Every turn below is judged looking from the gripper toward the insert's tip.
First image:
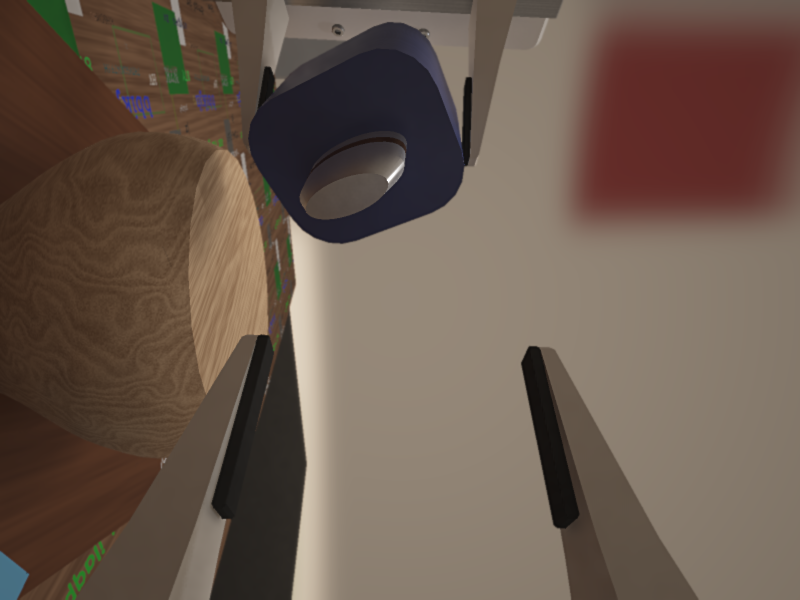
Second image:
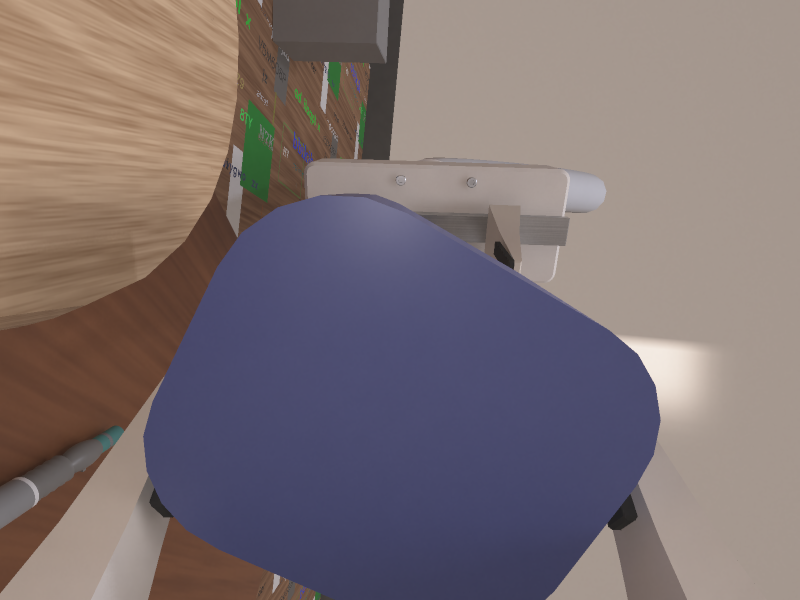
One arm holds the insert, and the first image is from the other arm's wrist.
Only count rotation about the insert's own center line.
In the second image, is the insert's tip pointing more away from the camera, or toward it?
Away

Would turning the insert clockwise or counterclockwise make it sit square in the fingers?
Counterclockwise

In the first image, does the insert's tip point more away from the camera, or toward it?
Toward
